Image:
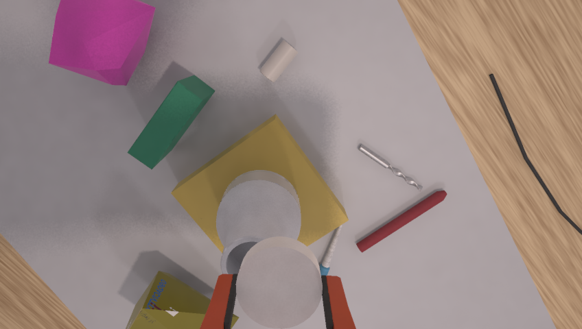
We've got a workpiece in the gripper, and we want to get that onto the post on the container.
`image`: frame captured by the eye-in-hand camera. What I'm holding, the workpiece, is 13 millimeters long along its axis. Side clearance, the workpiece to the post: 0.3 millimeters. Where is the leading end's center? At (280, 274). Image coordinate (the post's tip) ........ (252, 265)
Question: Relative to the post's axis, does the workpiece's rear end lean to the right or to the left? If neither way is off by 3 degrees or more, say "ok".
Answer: ok
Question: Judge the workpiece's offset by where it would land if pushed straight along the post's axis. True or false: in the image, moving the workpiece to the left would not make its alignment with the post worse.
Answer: True
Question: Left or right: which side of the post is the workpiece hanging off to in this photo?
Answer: right
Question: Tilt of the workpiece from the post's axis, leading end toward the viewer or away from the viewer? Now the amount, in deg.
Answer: away, 9 degrees
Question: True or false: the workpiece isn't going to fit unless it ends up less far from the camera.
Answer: False
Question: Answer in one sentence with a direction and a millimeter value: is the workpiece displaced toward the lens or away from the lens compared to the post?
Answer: It is displaced 6.5 mm toward the lens.
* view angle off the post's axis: 32 degrees
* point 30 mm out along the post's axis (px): (247, 306)
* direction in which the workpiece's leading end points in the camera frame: [0.01, -0.14, 0.99]
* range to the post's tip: 19.4 cm
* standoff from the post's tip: 16.3 mm
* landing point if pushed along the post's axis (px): (280, 255)
